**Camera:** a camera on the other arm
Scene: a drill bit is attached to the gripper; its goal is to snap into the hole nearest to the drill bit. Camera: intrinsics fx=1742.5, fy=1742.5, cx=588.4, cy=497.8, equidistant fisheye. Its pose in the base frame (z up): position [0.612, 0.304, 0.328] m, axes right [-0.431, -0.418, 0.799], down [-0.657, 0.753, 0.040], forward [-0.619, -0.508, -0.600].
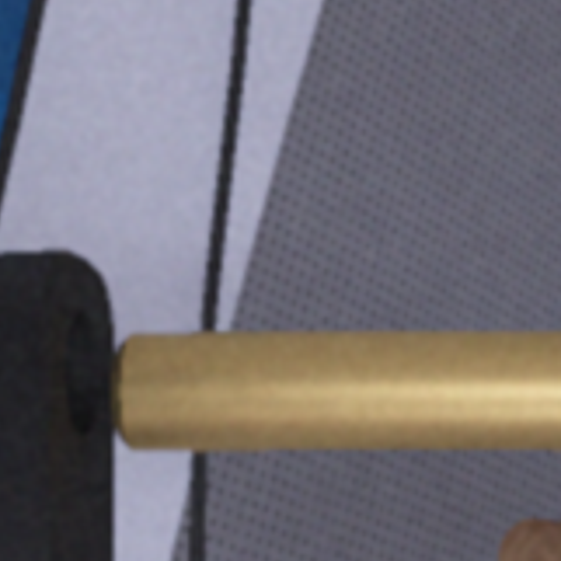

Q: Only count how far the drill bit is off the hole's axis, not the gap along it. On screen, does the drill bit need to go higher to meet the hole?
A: Yes
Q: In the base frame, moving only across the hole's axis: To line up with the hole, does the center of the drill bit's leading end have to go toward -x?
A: no
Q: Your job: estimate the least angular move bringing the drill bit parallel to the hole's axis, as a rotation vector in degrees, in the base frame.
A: [-3, 4, 1]
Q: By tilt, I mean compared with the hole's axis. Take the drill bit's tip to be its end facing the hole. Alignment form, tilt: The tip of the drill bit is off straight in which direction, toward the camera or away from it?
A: The tip is off straight by 4.4° toward the camera.
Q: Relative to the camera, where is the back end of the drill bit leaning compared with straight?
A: Away from the camera
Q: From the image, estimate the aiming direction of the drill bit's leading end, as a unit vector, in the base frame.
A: [0.47, 0.45, -0.76]
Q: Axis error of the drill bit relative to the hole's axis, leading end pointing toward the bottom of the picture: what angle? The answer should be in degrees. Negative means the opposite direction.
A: -0.9
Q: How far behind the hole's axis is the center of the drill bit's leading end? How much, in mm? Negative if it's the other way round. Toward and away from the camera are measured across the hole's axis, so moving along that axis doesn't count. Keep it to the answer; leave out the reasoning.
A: 6.1
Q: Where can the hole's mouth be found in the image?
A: (83, 373)
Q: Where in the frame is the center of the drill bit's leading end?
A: (121, 391)
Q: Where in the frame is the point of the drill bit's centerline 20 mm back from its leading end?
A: (315, 390)
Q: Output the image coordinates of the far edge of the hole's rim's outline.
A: (100, 373)
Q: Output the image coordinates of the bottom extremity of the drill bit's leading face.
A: (121, 438)
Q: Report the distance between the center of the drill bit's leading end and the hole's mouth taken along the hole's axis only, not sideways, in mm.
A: 2.2
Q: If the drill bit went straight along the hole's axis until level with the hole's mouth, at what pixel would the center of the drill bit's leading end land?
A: (100, 392)
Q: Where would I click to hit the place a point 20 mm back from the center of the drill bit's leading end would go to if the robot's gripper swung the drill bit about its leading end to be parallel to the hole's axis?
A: (313, 387)
